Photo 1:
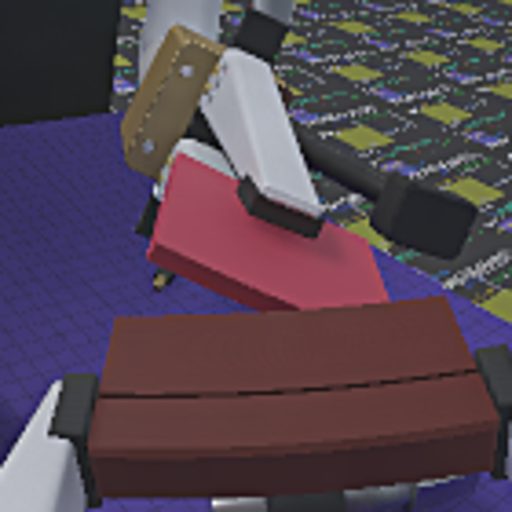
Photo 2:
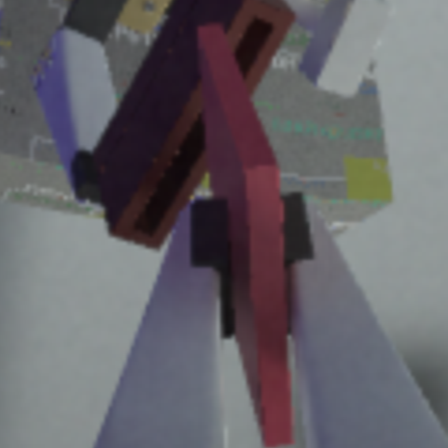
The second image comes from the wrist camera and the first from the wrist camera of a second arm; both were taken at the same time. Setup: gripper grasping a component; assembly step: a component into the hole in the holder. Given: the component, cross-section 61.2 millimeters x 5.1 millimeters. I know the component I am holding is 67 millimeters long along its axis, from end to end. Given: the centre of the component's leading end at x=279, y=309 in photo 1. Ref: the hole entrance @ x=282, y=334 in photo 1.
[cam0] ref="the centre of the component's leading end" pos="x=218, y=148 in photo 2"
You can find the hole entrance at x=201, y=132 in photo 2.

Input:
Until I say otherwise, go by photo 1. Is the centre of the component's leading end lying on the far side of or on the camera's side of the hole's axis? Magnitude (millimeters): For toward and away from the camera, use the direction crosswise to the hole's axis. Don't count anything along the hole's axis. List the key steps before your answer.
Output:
Photo 1: leading end at x=279, y=309, hole at x=282, y=334
Photo 2: leading end at x=218, y=148, hole at x=201, y=132
Let g be the gap along the axis, d the offset away from photo 1's camera, and s the offset to the right in photo 1
s ≈ -0.2 mm
In photo 1 it looks 5.7 mm out along the axis: 0.58 g - 0.81 d = 5.7
In photo 2 it looks 2.0 mm across the axis (right is positive): -0.67 d + 0.74 s = 2.0
Solving: g = 5.4 mm, d = -3.2 mm
So: camera's side, 3.2 mm

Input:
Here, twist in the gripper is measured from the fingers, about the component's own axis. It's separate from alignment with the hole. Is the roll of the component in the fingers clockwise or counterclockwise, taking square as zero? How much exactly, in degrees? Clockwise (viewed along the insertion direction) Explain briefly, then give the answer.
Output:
Across its leading end, its midline runs from x=151, y=251 to x=401, y=357
Square in the fingers, that would run from x=150, y=252 to x=402, y=355
So it's rolled about 1° counterclockwise
So: counterclockwise, 1 degree

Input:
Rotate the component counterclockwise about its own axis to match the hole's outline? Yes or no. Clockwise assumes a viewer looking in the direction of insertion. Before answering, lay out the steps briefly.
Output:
Across its leading end, its midline runs from x=151, y=251 to x=401, y=357
Matched to the hole, that would run from x=138, y=314 to x=419, y=297
So it's rolled about 31° counterclockwise
So: no

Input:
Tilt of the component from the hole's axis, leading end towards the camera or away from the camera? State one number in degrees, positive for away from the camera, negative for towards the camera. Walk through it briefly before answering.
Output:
Leading end at x=279, y=309
30 mm back along its center line: x=274, y=255
If it were straight, that would be at x=273, y=244
The difference has a component of 10.4 px away from the camera
At about 3.36 px/mm, that's 10.4 / 3.36 = 3.1 mm
Its tail end leans asin(3.1 / 30) = 6° that way, so its leading end points towards the camera
So: -6
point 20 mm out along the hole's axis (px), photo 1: x=278, y=286
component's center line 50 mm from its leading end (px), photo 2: x=254, y=269
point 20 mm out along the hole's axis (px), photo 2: x=220, y=176
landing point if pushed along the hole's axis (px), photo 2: x=213, y=138
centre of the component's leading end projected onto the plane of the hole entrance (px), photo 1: x=280, y=322
